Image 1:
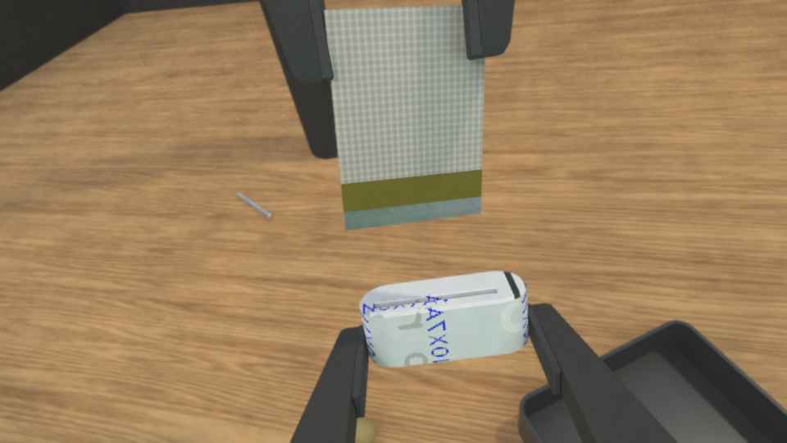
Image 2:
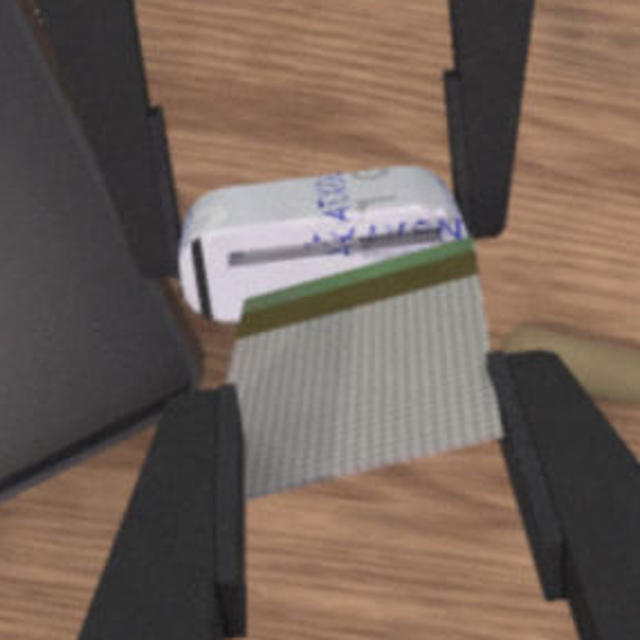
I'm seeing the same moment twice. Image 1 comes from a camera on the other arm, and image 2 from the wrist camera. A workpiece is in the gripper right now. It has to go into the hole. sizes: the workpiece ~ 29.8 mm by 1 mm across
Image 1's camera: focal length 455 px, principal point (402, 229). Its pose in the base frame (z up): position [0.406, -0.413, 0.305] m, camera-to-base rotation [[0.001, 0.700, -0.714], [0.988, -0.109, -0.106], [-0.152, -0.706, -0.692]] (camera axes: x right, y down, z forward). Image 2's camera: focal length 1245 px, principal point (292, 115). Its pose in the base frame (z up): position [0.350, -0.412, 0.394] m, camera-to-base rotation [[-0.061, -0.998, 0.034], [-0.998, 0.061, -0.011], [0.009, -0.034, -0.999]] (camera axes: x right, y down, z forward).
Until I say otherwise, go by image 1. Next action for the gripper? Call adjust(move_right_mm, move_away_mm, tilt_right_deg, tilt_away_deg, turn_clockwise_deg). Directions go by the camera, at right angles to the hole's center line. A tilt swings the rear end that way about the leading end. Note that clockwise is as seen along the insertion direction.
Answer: adjust(2.2, 8.4, -6, 0, 12)

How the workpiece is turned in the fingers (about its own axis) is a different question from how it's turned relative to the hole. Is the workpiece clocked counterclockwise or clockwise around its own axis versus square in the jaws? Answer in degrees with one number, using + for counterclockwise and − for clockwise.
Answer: 12.3
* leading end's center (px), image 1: (414, 221)
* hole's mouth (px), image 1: (435, 297)
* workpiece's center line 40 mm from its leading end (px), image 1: (408, 15)
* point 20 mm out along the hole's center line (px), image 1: (425, 225)
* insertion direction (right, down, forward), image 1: [0.14, 0.91, 0.39]
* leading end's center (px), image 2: (357, 271)
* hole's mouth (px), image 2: (334, 248)
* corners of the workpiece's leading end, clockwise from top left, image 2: (245, 298), (470, 236), (472, 243), (248, 305)
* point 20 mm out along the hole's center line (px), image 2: (344, 314)
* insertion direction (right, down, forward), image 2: [-0.03, -0.33, 0.94]
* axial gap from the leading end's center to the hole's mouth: 24.8 mm
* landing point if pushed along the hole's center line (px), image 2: (343, 194)
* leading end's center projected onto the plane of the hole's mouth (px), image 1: (428, 317)
